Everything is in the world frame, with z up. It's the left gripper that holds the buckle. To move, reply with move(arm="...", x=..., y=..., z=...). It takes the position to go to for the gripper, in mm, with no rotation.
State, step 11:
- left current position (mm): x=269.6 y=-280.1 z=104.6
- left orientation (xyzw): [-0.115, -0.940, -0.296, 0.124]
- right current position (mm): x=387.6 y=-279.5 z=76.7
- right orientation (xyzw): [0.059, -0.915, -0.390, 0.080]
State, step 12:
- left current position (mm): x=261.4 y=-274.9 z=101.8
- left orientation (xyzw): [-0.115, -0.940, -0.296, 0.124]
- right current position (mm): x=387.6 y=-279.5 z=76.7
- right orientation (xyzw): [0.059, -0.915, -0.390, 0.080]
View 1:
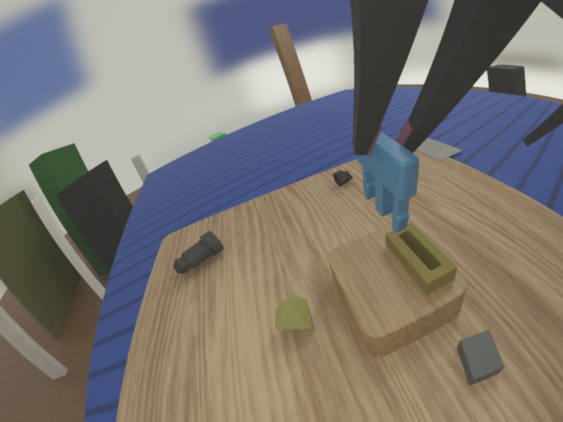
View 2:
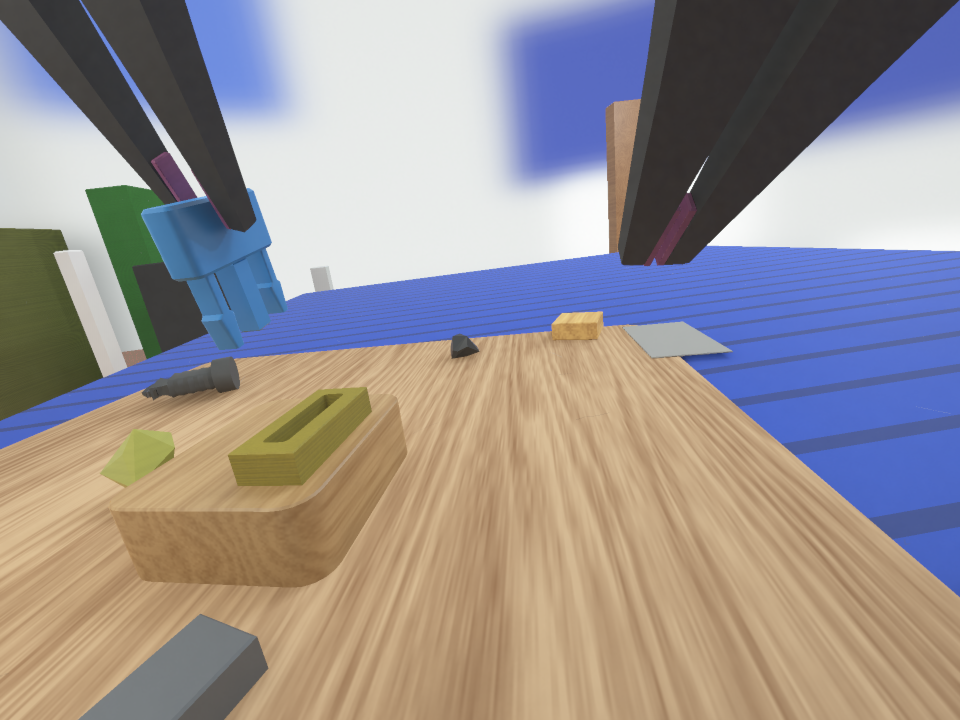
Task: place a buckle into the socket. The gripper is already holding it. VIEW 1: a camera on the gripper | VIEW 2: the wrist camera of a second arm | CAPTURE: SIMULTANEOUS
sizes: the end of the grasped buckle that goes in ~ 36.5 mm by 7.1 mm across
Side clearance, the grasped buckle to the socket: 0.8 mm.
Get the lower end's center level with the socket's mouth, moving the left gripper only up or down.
move(arm="left", x=261.4, y=-274.9, z=71.9)
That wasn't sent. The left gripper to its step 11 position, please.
move(arm="left", x=269.6, y=-280.1, z=104.6)
